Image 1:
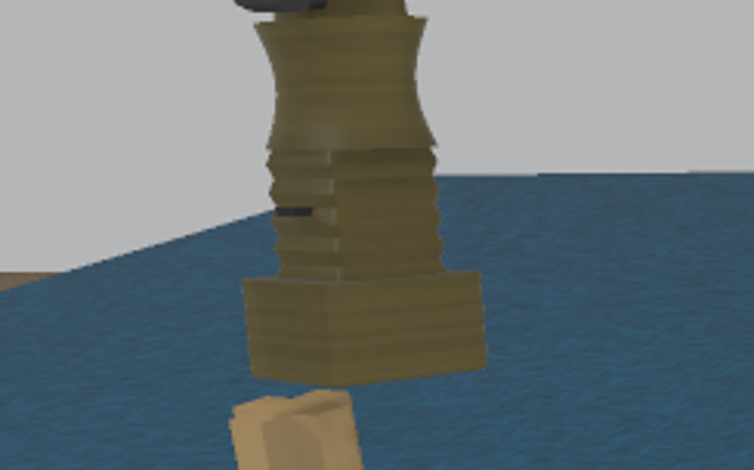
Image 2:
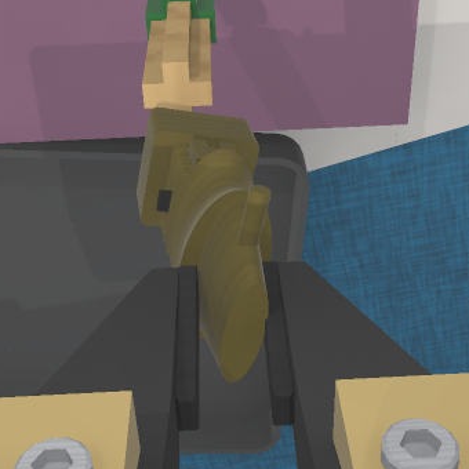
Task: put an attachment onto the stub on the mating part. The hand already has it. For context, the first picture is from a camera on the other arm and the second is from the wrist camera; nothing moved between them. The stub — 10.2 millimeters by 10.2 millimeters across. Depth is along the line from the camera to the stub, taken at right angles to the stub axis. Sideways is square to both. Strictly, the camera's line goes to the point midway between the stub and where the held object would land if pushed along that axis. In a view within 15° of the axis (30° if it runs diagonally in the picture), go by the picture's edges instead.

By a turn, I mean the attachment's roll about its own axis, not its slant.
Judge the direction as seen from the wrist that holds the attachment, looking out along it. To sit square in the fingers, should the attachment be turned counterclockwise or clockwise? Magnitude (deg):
counterclockwise, 14°

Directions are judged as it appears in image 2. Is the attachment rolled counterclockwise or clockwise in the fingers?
clockwise
